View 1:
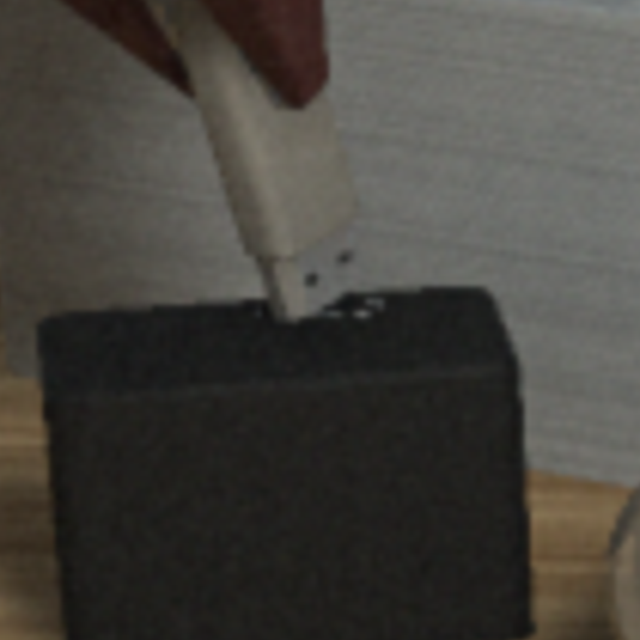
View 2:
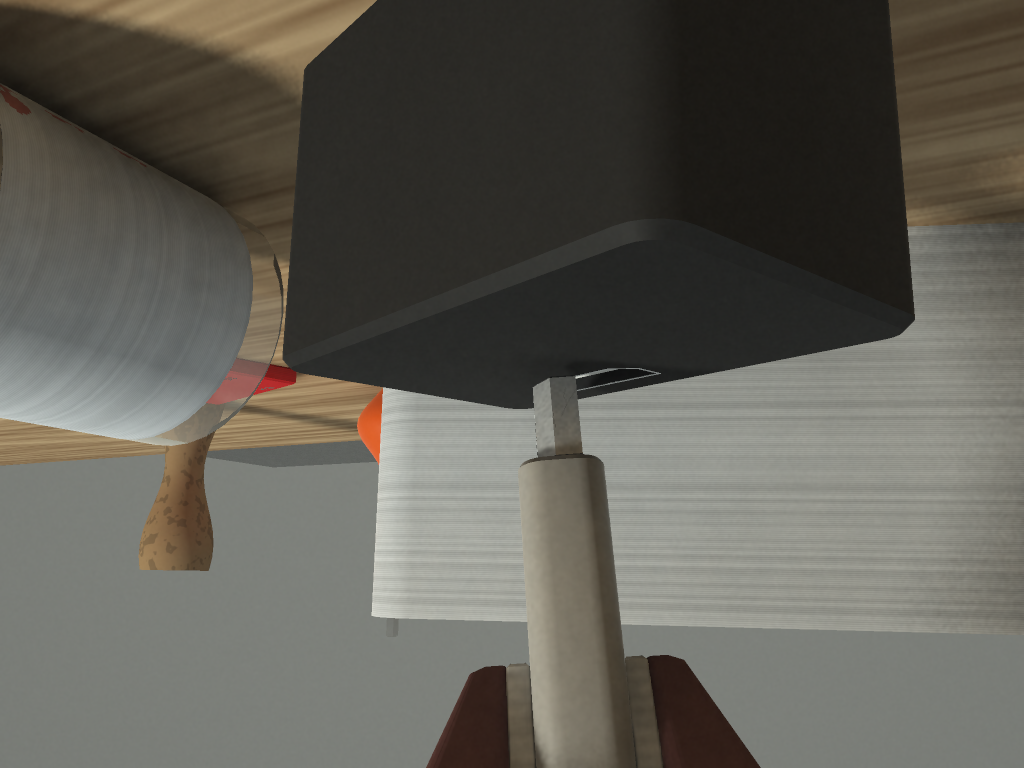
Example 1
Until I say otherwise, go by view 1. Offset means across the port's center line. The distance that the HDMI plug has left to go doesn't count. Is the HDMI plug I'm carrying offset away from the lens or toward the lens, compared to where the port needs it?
It's offset toward the lens.
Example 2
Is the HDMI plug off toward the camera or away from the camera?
toward the camera
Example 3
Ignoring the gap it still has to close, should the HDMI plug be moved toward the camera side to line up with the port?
No
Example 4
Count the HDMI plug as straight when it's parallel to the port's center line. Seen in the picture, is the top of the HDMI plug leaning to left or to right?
left
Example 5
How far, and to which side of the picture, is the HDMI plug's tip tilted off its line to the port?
12° to the right
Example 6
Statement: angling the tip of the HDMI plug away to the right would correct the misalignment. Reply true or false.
false
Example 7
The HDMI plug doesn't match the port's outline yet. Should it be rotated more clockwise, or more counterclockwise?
It should be rotated more clockwise.
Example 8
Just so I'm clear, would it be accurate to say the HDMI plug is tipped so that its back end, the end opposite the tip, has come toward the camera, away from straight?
Yes
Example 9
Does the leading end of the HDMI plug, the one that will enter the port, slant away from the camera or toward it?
away
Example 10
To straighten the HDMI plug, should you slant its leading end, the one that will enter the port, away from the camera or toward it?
toward
